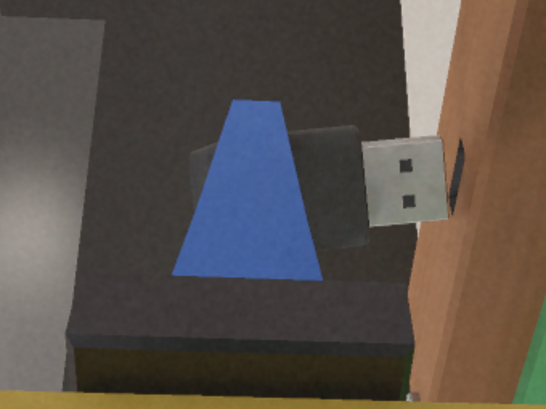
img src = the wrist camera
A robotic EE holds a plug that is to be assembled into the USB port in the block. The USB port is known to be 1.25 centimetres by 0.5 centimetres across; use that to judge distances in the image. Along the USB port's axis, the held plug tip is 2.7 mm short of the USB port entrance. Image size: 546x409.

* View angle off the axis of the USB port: 78°
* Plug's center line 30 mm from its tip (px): (242, 196)
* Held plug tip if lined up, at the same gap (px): (438, 177)
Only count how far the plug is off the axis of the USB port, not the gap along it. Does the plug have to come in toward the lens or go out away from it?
out
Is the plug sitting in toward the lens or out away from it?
in
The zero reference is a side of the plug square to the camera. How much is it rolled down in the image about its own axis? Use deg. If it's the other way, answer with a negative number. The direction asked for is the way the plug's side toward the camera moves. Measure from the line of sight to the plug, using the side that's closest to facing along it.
12
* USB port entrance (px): (456, 177)
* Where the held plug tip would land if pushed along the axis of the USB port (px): (463, 177)
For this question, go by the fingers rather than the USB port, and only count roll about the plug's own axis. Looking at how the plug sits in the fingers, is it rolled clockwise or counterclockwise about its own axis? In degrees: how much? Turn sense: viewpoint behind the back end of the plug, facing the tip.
Counterclockwise, 22°
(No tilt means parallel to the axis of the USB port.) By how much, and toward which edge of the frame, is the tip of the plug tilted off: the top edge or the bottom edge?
7° toward the top edge
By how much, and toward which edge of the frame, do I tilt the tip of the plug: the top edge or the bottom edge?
7° toward the bottom edge
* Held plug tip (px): (445, 176)
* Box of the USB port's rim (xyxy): [448, 134, 465, 219]
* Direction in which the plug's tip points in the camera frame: [0.99, -0.10, -0.03]
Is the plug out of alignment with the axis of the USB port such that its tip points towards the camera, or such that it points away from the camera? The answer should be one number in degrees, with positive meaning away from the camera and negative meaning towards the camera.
-6
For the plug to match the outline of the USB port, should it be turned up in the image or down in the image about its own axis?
Down
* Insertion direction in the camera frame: [1.00, 0.03, 0.07]
